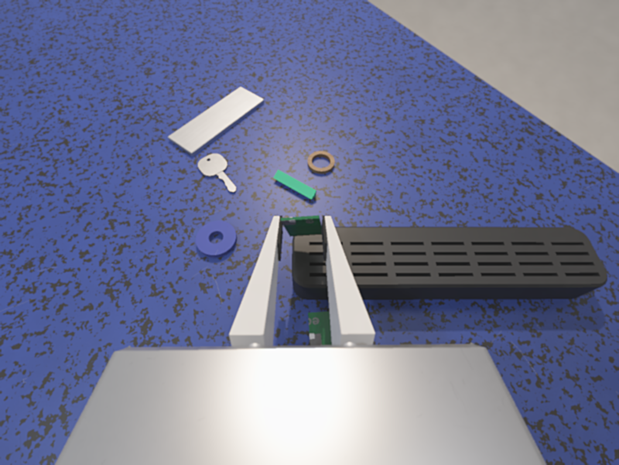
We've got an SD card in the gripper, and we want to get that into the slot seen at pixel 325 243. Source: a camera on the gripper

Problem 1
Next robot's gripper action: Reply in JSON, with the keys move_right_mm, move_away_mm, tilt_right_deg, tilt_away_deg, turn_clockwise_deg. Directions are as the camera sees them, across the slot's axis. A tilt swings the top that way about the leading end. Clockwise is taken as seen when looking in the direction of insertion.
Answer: {"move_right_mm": 14.4, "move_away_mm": -0.4, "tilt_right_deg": 7, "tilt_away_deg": 13, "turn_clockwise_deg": 0}

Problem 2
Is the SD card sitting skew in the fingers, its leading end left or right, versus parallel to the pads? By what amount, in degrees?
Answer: right, 8.5°

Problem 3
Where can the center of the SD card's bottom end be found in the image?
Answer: [306, 234]

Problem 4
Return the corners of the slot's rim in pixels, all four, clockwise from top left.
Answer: [309, 241], [342, 241], [342, 245], [309, 245]

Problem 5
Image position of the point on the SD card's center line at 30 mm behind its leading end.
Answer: [300, 219]

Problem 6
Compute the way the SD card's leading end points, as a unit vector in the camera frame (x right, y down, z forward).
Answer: [0.13, 0.32, 0.94]

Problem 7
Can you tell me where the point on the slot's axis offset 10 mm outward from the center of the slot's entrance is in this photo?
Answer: [326, 236]

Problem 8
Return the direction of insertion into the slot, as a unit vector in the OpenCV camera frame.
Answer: [-0.02, 0.51, 0.86]

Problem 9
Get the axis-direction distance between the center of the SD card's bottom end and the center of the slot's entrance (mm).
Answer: 10.6 mm

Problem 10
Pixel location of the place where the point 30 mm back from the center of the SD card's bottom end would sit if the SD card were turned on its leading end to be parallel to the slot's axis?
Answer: [307, 210]

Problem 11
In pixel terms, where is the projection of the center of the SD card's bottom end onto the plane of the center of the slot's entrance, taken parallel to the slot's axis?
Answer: [306, 241]
